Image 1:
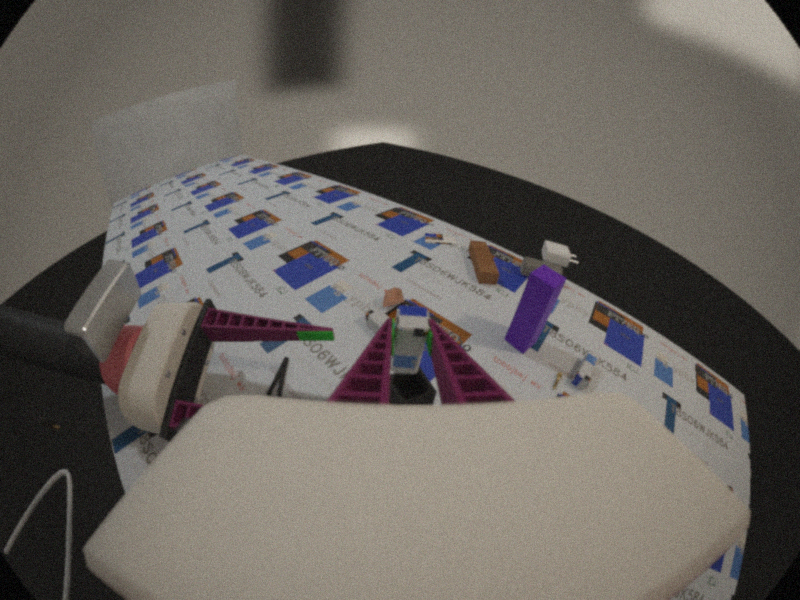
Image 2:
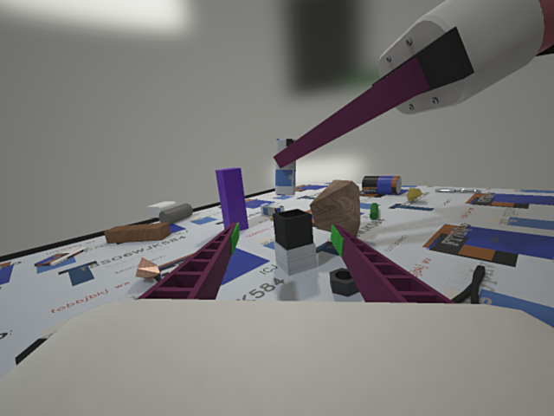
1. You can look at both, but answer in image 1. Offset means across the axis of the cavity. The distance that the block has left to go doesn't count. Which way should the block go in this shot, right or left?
It should go right.

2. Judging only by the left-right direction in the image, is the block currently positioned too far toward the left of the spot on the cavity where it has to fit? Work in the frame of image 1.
Yes

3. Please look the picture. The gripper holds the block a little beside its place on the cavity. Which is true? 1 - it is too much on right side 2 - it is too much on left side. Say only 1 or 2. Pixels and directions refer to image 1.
2

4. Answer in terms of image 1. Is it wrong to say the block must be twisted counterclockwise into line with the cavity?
No

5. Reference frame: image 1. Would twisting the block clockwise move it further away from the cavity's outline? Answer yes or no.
Yes

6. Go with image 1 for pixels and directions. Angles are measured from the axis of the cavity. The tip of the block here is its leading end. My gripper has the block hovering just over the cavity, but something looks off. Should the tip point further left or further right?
Further right.

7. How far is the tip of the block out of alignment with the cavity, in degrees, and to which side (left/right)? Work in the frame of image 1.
3 degrees, left

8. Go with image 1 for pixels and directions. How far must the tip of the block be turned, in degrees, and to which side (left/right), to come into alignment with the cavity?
3 degrees, right

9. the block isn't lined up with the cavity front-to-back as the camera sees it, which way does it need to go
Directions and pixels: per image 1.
forward, toward the camera

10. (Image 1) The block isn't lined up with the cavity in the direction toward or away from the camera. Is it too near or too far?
Too far

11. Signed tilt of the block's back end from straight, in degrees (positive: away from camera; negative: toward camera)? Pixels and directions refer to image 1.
-5°

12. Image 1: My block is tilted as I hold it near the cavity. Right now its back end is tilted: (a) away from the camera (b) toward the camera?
b

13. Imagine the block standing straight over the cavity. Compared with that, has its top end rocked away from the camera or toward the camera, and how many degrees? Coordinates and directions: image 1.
Toward the camera, 5 degrees.
